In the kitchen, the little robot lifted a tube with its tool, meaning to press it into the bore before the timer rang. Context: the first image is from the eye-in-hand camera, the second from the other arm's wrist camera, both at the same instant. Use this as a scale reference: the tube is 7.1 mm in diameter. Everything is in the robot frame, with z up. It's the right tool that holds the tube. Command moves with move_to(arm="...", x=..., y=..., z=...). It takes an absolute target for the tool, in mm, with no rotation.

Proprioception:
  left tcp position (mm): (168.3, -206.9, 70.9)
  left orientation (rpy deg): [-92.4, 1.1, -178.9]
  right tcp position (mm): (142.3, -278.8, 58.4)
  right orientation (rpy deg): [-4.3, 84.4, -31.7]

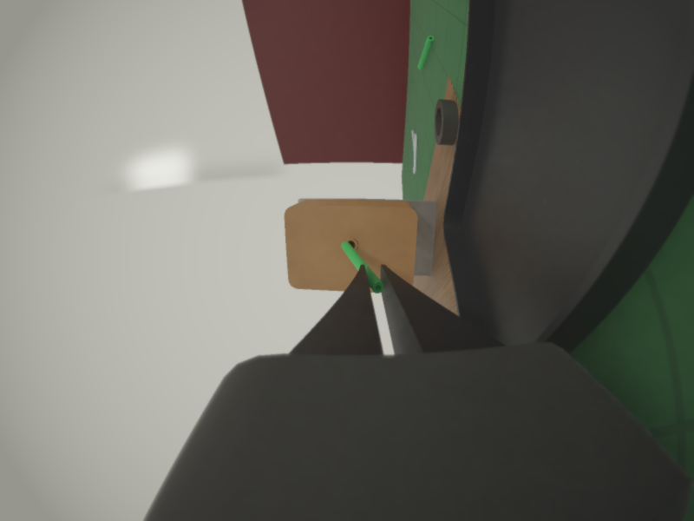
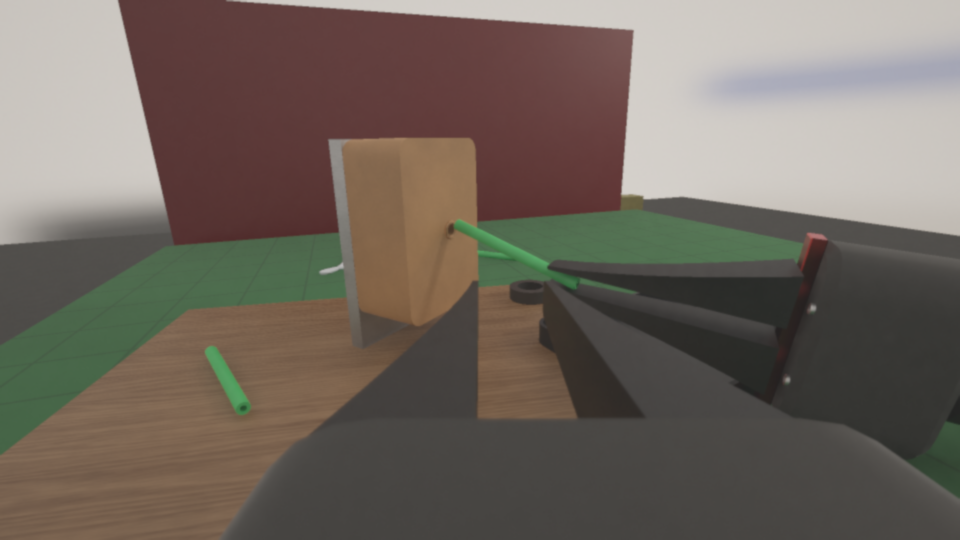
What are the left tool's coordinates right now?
(168.3, -206.9, 70.9)
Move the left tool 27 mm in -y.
move_to(arm="left", x=168.3, y=-233.9, z=70.9)
